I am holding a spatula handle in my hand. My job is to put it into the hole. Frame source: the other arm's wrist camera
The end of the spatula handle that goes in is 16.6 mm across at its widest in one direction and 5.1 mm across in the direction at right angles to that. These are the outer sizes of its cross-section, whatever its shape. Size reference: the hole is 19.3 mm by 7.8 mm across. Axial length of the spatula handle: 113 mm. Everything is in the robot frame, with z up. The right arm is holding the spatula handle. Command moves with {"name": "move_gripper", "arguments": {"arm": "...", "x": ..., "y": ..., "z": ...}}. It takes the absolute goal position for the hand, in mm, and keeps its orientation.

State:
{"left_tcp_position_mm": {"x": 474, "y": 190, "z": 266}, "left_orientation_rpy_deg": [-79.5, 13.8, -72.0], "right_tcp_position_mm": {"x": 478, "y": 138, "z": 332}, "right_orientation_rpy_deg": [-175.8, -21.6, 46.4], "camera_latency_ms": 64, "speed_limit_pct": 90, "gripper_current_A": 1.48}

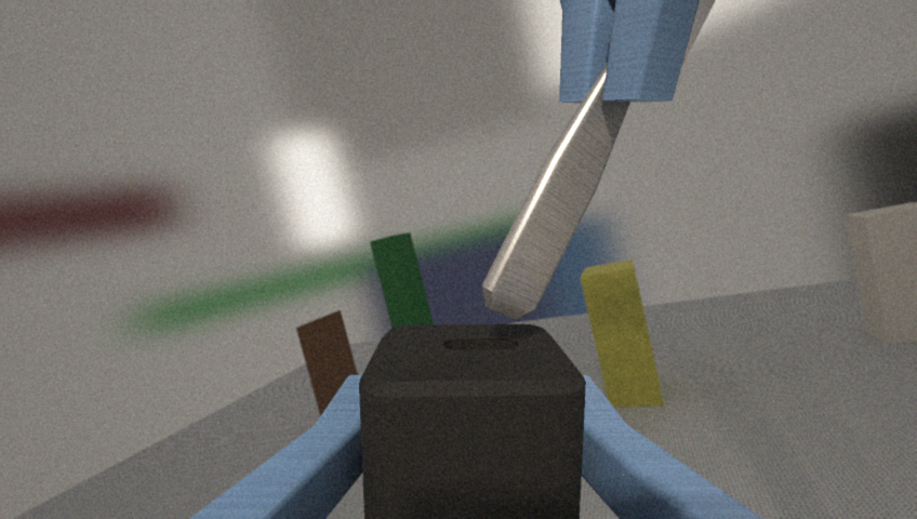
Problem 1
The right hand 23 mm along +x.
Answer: {"name": "move_gripper", "arguments": {"arm": "right", "x": 501, "y": 138, "z": 332}}
